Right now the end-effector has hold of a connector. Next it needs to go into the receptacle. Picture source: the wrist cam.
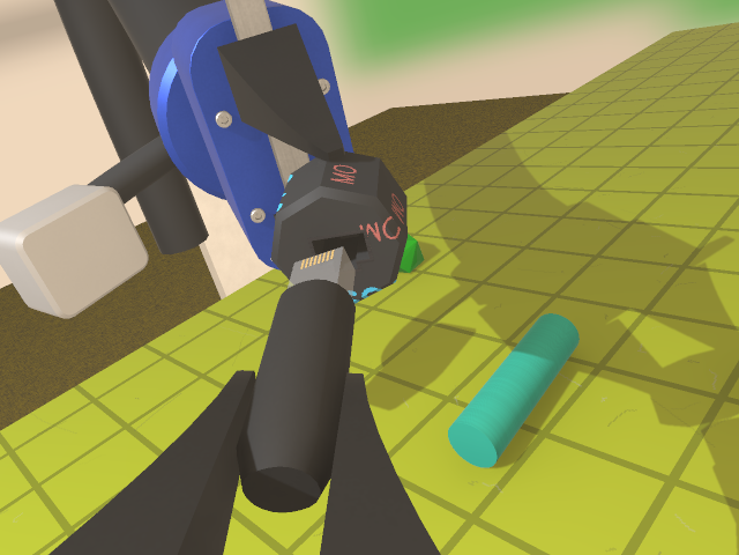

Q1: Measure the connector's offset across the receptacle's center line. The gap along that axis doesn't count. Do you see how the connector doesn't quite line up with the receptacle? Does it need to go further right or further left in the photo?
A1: It needs to go further right.

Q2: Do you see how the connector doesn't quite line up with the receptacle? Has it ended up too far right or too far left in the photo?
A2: It's ended up too far left.

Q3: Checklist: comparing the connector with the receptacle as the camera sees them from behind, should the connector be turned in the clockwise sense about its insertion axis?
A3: Yes
